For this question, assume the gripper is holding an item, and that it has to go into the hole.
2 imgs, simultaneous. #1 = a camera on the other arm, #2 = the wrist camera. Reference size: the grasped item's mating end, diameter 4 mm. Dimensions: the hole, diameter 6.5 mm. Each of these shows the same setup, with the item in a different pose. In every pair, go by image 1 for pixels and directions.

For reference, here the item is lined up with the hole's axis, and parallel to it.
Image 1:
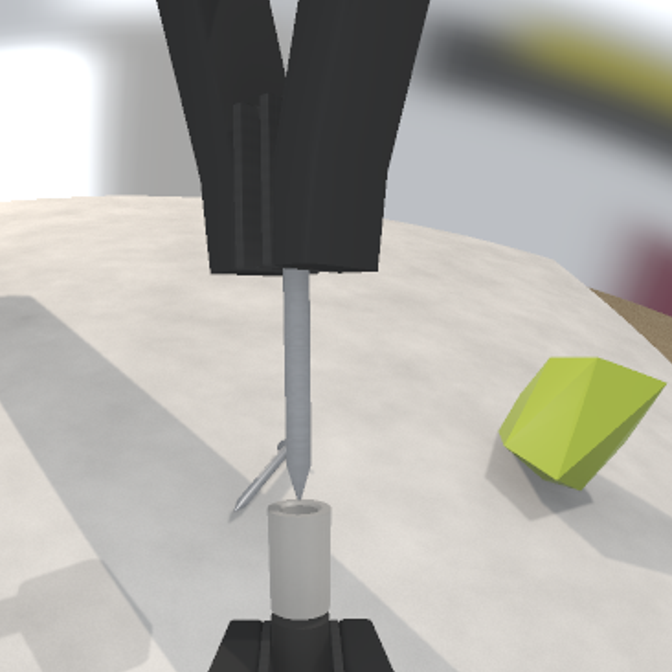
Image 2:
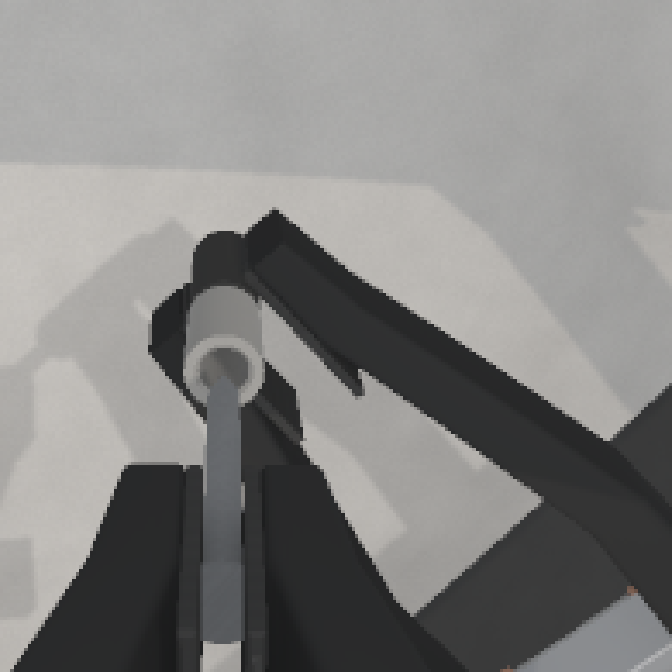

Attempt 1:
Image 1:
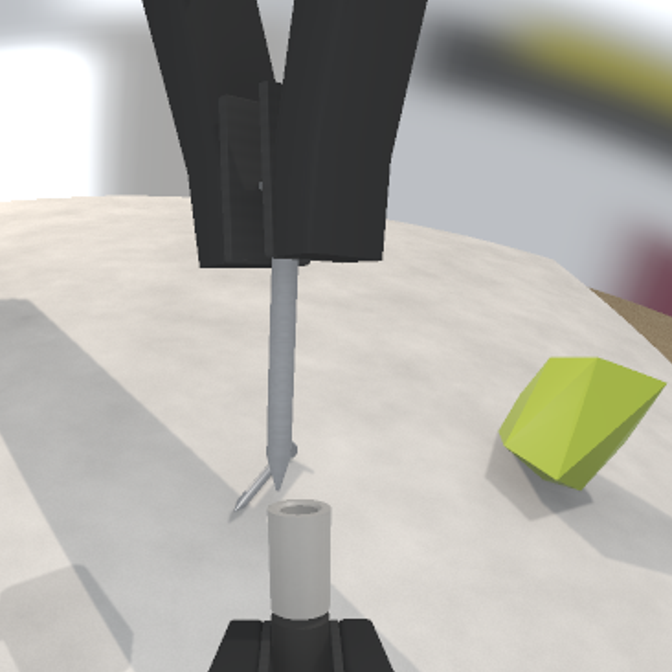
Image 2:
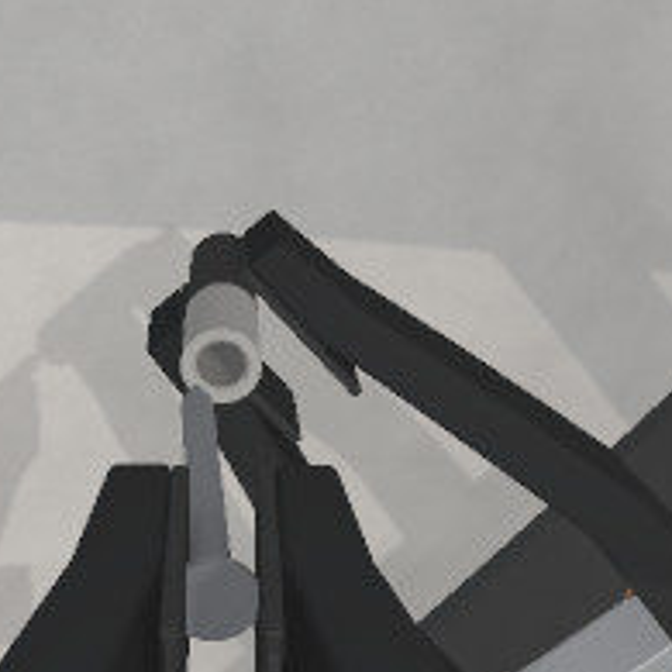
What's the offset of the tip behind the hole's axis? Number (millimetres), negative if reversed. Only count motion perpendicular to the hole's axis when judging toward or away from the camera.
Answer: 1.1
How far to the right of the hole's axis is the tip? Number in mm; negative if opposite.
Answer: -3.5
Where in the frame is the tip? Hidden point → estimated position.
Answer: [277, 490]
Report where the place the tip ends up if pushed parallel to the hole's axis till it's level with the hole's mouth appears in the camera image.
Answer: [278, 506]

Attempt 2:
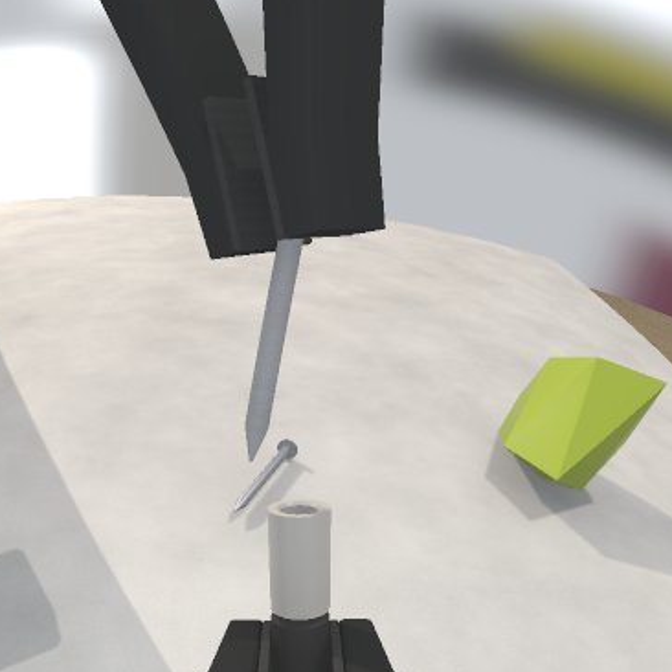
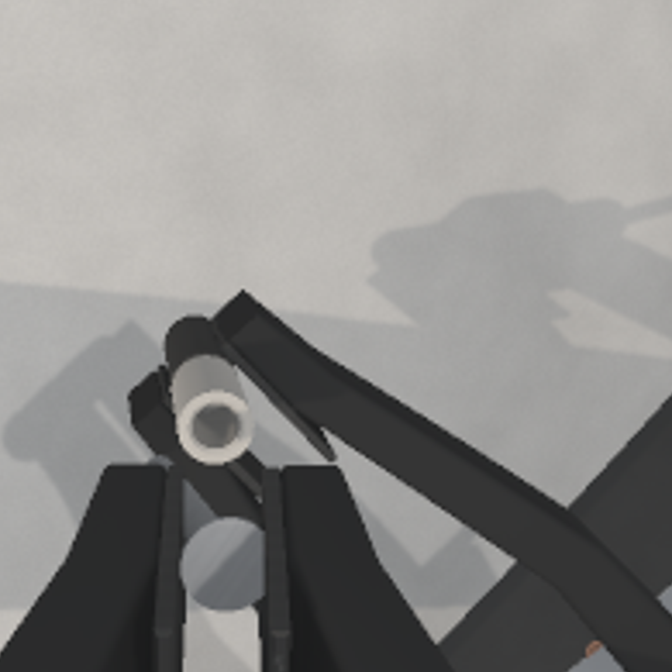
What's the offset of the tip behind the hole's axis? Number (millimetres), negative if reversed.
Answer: 4.8
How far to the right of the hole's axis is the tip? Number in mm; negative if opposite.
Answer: -7.8
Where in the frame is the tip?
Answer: [250, 461]
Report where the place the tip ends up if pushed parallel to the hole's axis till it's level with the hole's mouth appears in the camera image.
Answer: [252, 500]

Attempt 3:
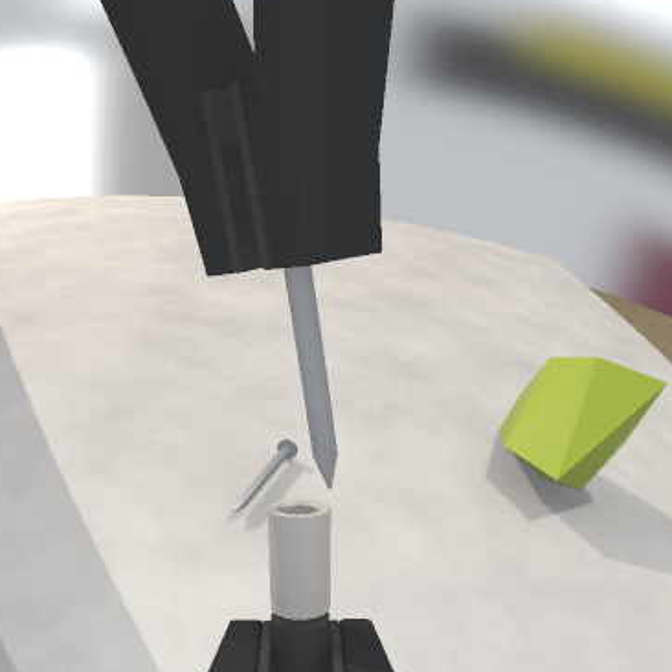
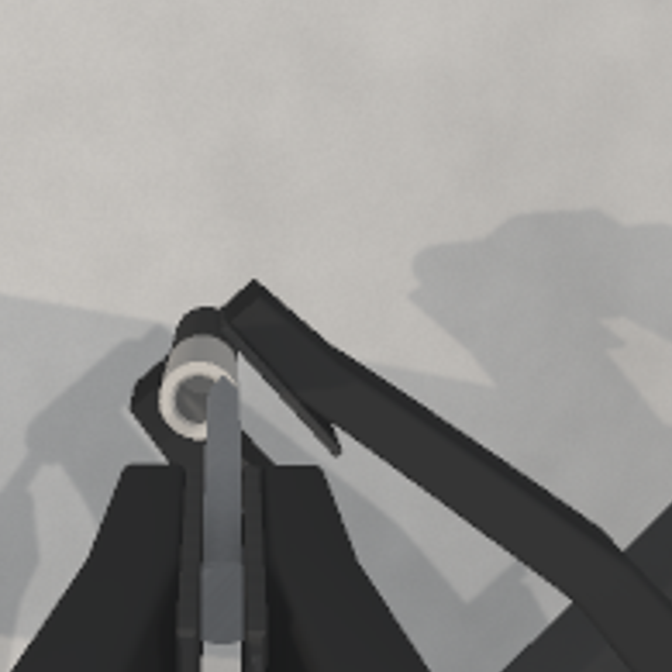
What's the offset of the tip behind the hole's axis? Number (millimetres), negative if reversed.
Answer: 0.9
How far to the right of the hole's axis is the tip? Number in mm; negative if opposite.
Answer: 5.0
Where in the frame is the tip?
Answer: [329, 488]
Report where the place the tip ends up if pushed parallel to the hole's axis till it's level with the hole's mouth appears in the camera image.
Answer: [329, 506]

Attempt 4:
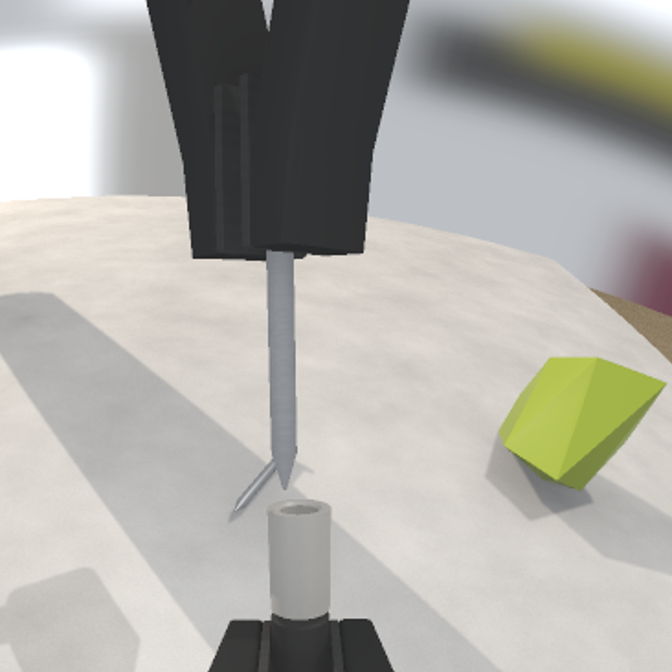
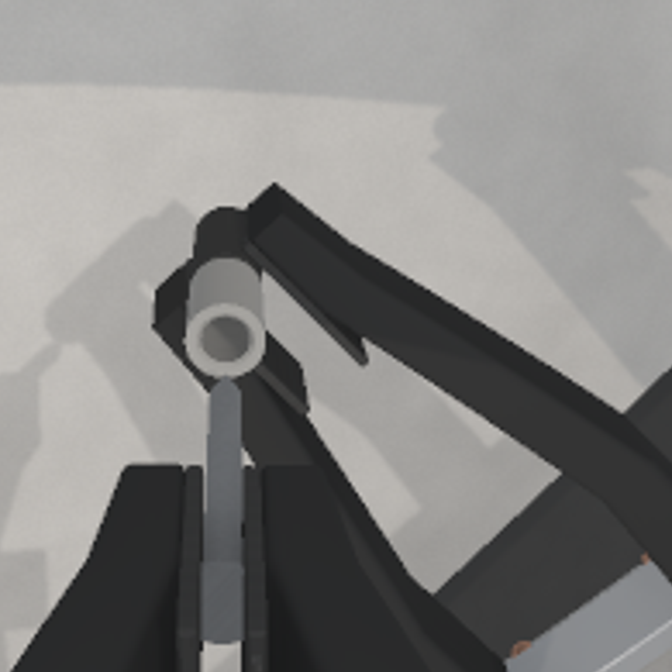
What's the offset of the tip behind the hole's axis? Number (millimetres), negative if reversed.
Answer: -2.4
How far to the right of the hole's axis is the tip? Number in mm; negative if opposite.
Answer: -2.3
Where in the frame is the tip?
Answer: [284, 489]
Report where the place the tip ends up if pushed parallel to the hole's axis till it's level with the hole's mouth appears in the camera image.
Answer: [285, 512]
